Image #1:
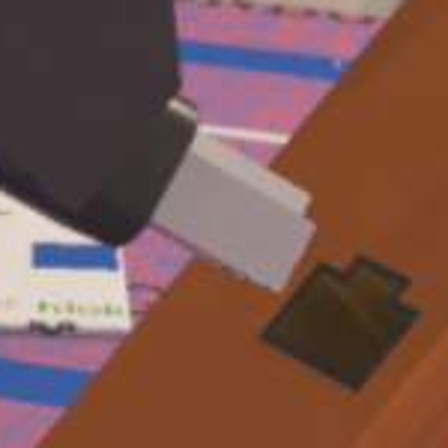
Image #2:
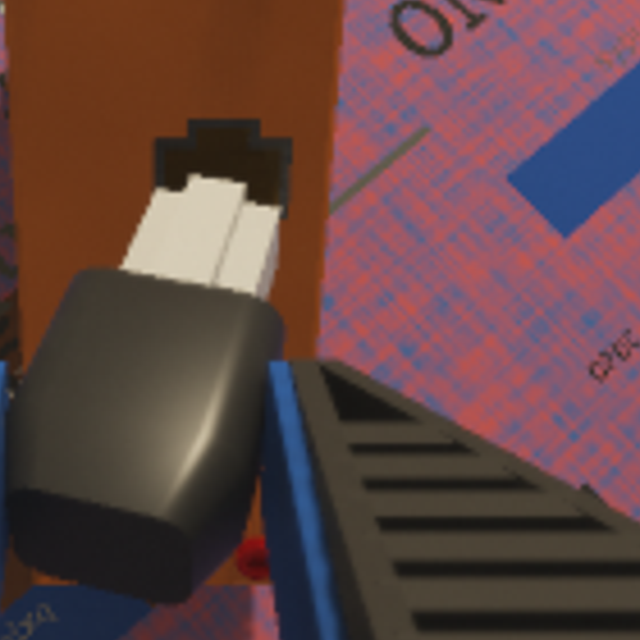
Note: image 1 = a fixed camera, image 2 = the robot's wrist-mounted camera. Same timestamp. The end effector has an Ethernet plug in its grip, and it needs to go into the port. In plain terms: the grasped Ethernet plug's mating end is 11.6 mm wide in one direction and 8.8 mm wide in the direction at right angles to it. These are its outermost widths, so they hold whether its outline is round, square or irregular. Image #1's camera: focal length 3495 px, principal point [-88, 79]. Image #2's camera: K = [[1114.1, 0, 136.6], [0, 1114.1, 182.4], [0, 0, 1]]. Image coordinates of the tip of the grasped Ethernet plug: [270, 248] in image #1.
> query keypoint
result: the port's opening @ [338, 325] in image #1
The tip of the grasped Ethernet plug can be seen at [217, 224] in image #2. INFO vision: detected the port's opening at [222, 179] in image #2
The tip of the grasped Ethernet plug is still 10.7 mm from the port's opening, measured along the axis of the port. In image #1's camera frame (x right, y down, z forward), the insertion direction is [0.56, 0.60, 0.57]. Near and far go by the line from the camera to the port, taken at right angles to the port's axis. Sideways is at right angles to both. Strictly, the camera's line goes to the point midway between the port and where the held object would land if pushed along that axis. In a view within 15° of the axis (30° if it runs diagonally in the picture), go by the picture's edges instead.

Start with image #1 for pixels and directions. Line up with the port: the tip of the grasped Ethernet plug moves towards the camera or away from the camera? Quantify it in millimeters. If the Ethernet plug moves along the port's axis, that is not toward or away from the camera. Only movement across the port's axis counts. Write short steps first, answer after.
Image #1: leading end at [270, 248], port at [338, 325]
Image #2: leading end at [217, 224], port at [222, 179]
Let g be the gap along the axis, d the offset away from image #1's camera, and s the offset to the right in image #1
s ≈ -0.1 mm
In image #1 it looks 8.7 mm out along the axis: 0.74 g + 0.68 d = 8.7
In image #2 it looks -1.1 mm across the axis (right is positive): -0.9 d + 0.43 s = -1.1
Solving: g = 10.7 mm, d = 1.2 mm
Final answer: Towards, 1.2 mm
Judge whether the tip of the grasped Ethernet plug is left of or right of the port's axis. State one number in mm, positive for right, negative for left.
-0.1
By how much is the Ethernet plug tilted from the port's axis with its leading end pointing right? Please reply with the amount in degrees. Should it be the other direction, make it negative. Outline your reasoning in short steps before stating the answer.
Leading end at [270, 248]
10 mm back along its center line: [178, 195]
If it were straight, that would be at [210, 180]
The difference has a component of 34.5 px left
At about 11.88 px/mm, that's 34.5 / 11.88 = 2.9 mm
Its rear end leans asin(2.9 / 10) = 17° that way, so its leading end points right
Final answer: +17
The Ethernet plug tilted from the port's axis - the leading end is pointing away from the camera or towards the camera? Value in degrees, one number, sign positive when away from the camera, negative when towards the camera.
-13
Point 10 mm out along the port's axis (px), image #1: [281, 259]
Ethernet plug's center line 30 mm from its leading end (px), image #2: [124, 478]
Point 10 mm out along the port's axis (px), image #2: [229, 222]
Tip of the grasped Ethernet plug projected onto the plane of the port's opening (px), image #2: [211, 177]
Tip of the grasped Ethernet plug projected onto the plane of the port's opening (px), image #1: [331, 319]
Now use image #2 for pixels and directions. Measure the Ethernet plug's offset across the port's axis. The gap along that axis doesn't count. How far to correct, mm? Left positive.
-1.1 mm
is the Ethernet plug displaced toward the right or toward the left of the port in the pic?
toward the left
